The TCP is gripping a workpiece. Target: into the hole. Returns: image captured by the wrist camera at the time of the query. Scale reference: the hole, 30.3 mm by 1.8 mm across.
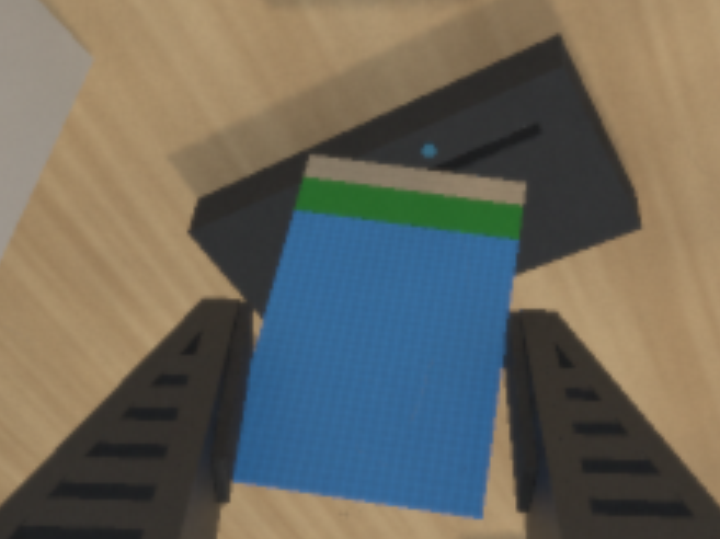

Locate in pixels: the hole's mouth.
[442, 170]

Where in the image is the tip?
[417, 170]

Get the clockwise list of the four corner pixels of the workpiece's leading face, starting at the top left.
[314, 155], [521, 182], [520, 185], [315, 158]

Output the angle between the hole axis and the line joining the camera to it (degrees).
35.3 deg

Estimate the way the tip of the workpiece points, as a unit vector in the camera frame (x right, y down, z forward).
[0.15, -0.82, 0.54]

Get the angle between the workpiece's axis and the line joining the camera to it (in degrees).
45.9 deg

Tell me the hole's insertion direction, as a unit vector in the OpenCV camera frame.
[0.04, -0.73, 0.69]

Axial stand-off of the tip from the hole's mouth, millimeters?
7.8 mm

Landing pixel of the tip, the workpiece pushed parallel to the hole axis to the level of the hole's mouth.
[419, 137]

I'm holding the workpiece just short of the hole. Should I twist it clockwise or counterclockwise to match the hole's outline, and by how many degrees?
Counterclockwise, 31.2 degrees.

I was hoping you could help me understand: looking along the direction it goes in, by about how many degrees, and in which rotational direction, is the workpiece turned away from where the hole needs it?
31.2° clockwise

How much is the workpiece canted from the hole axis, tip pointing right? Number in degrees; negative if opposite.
6.1

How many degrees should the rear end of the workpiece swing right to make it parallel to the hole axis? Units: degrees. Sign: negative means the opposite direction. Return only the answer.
6.1

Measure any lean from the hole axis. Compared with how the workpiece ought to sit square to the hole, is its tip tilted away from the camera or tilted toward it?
Toward it

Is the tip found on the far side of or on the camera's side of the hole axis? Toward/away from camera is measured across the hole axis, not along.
Camera's side
